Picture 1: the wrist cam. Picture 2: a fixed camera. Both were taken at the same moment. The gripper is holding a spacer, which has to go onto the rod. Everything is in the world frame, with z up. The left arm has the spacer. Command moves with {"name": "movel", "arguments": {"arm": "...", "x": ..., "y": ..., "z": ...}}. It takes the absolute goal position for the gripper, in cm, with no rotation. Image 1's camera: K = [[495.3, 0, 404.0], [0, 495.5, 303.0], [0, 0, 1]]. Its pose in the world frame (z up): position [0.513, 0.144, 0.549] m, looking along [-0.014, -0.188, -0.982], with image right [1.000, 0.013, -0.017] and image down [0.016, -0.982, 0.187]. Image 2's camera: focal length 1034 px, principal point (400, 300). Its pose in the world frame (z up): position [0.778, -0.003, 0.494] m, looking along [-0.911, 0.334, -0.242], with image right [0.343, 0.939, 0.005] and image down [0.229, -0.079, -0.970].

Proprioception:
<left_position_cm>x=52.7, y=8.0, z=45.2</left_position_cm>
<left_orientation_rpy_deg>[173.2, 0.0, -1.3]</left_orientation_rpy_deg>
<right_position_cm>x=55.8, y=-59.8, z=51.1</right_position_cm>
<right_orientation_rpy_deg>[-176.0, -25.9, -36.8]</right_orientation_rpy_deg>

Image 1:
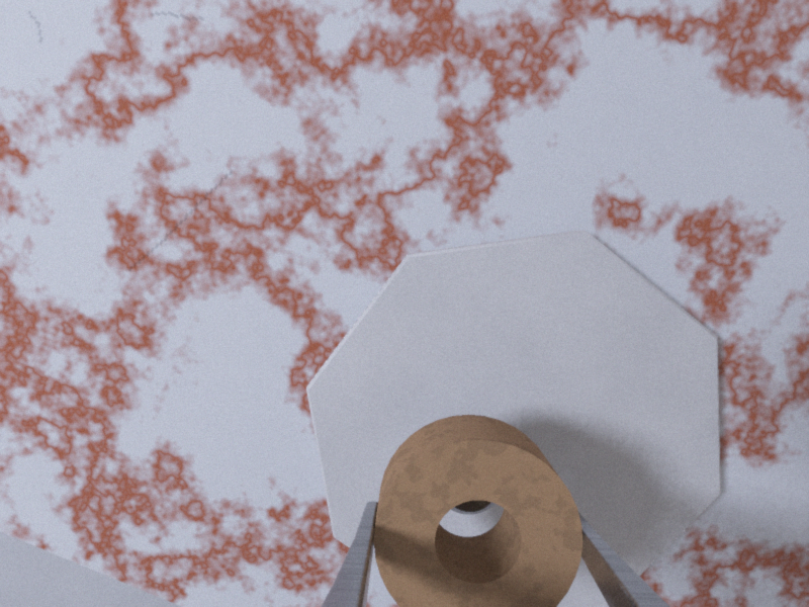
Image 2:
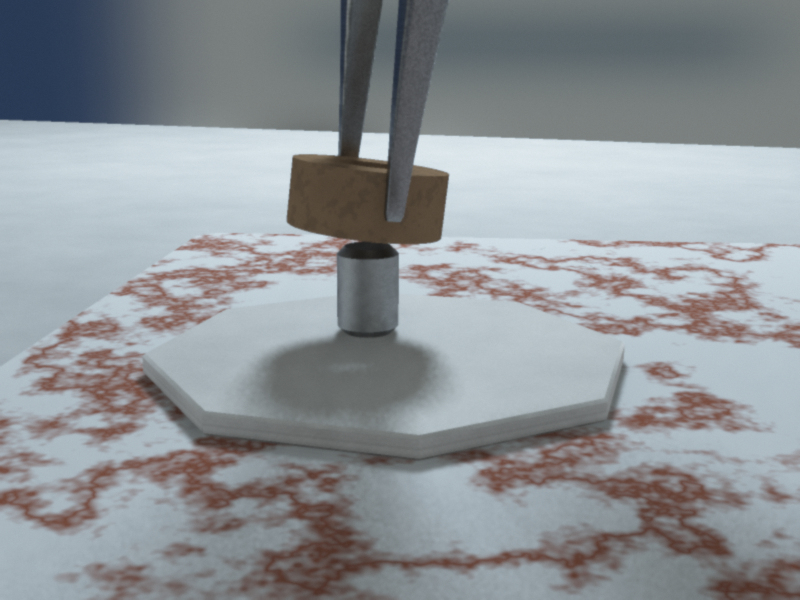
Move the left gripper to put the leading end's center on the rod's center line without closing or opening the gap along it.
{"name": "movel", "arguments": {"arm": "left", "x": 52.8, "y": 8.1, "z": 45.2}}
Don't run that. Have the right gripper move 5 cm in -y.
{"name": "movel", "arguments": {"arm": "right", "x": 55.8, "y": -64.8, "z": 51.1}}
